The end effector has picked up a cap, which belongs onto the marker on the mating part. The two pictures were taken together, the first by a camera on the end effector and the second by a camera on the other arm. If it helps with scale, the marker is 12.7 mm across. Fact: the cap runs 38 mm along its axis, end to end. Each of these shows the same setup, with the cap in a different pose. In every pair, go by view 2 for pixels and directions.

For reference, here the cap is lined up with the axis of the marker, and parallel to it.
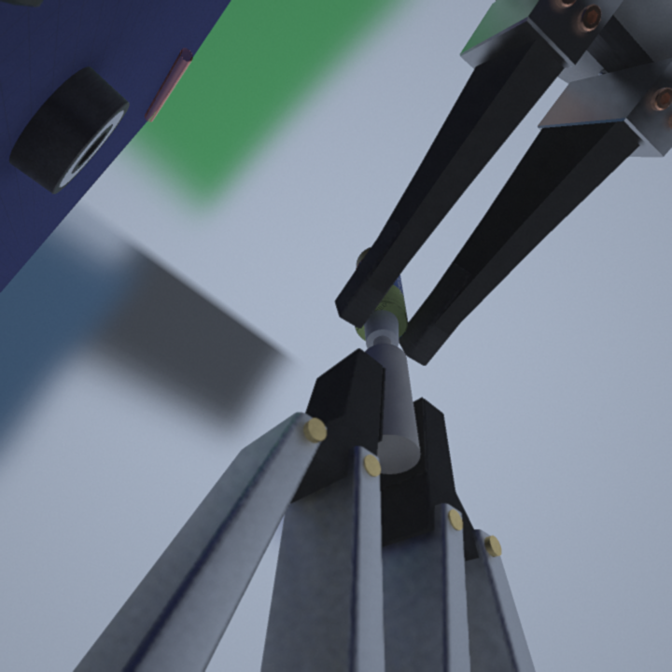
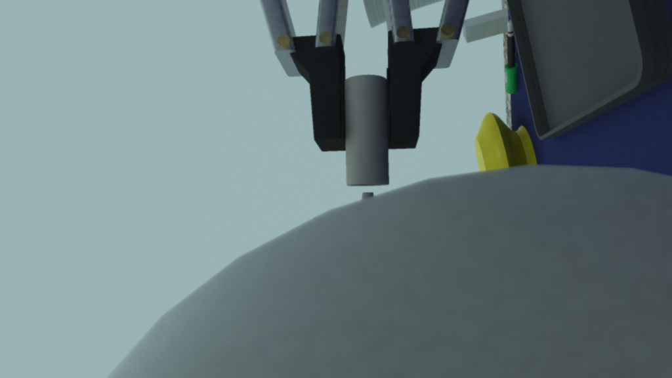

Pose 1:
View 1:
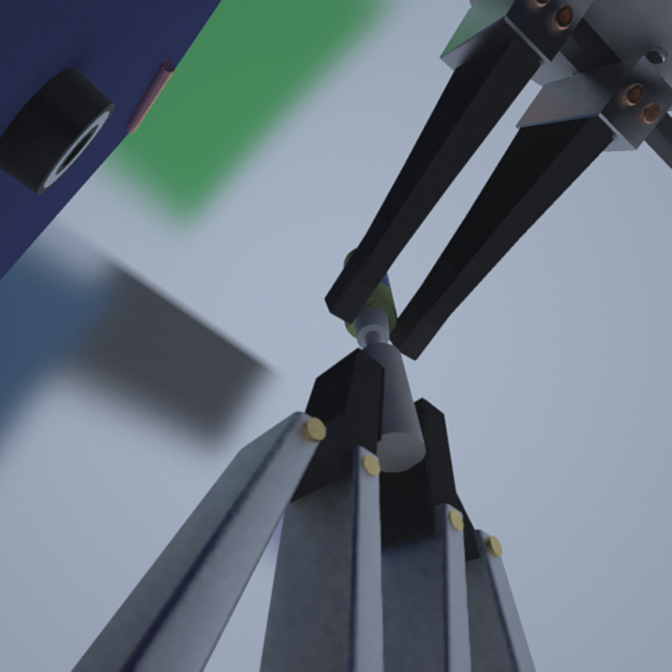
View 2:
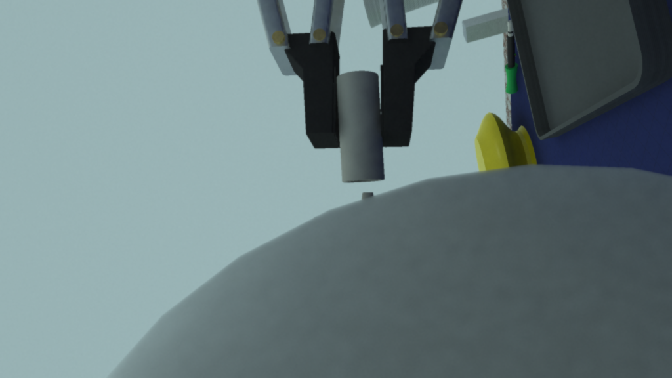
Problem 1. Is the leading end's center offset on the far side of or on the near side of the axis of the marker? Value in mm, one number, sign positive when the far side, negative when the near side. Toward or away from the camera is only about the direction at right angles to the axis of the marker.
0.1
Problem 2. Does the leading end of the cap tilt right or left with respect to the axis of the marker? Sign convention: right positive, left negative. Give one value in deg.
2.1
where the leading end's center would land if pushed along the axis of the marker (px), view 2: (363,192)

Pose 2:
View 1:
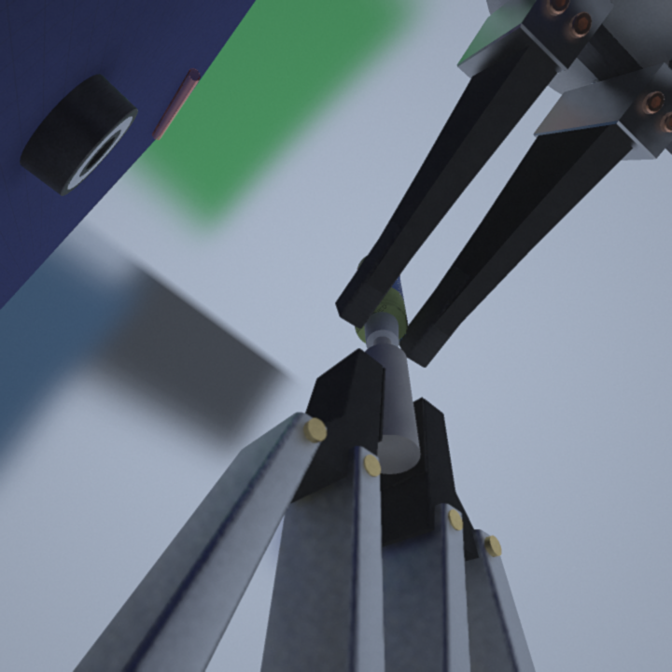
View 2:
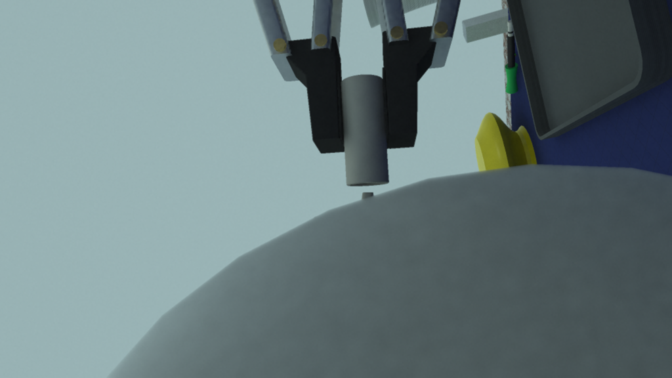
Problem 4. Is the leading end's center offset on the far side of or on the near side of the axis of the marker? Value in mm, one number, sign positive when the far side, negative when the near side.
0.0
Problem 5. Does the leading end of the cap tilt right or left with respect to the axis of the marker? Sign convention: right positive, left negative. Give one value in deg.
2.1
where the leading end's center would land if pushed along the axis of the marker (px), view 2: (367,192)

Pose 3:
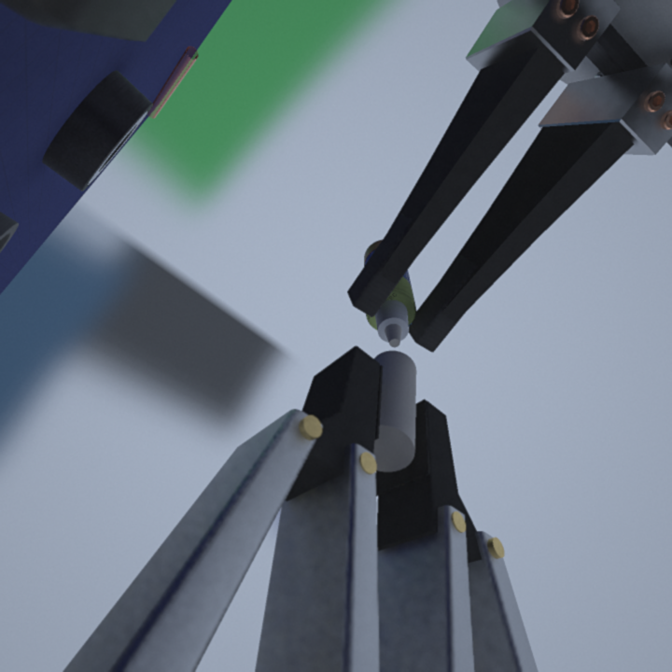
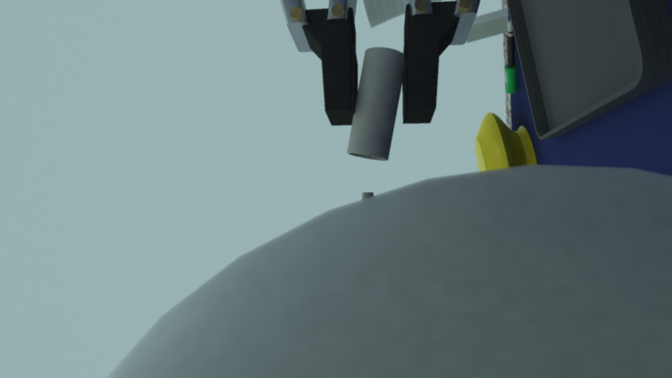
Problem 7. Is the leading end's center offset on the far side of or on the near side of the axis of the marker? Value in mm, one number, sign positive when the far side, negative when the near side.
2.0
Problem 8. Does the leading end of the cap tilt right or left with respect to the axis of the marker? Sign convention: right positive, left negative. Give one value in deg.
-11.5
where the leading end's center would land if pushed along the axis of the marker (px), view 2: (368,192)

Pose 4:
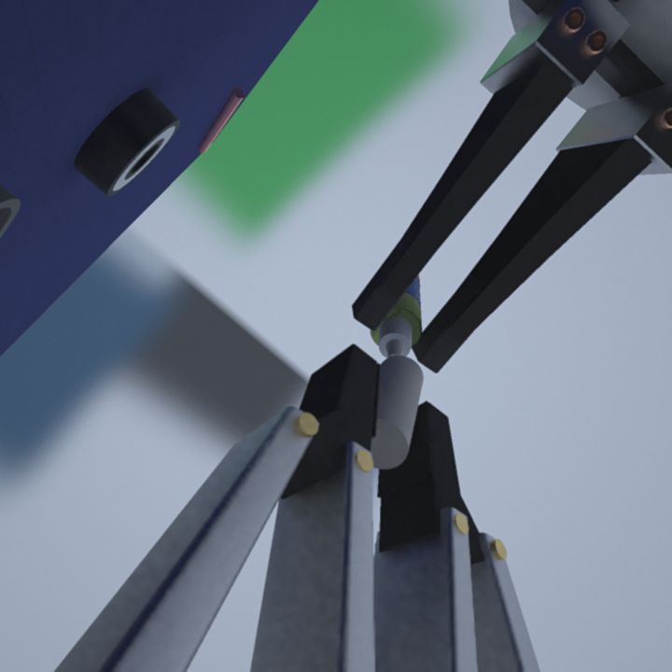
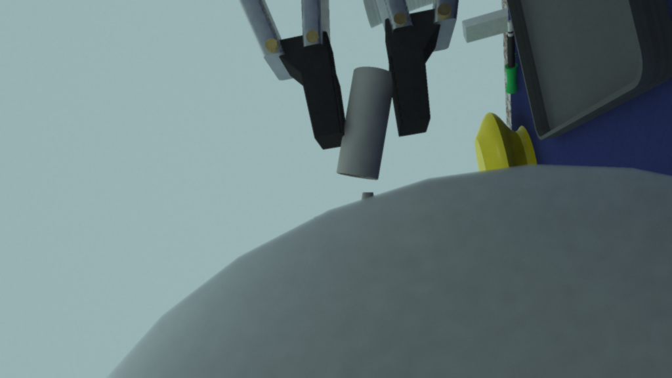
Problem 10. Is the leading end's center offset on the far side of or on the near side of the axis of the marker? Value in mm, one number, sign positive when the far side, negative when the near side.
0.6
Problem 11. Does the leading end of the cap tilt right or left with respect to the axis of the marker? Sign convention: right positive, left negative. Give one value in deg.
-10.8
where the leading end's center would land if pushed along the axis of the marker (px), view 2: (357,192)

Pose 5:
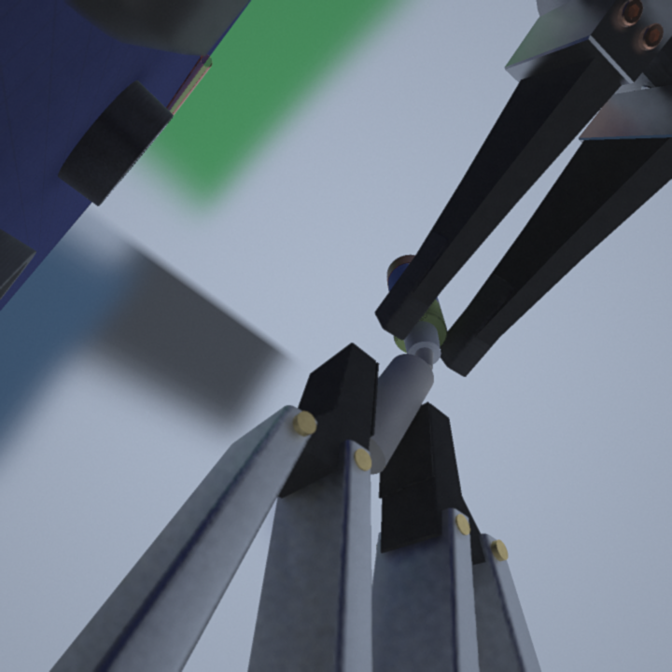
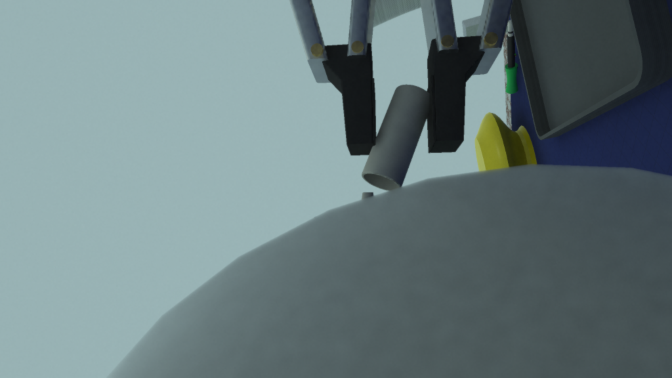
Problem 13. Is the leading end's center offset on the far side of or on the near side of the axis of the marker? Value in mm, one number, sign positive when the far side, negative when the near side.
3.0
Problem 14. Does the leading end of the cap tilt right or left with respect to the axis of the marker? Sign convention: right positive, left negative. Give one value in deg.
-21.2
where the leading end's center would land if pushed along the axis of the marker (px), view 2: (381,192)
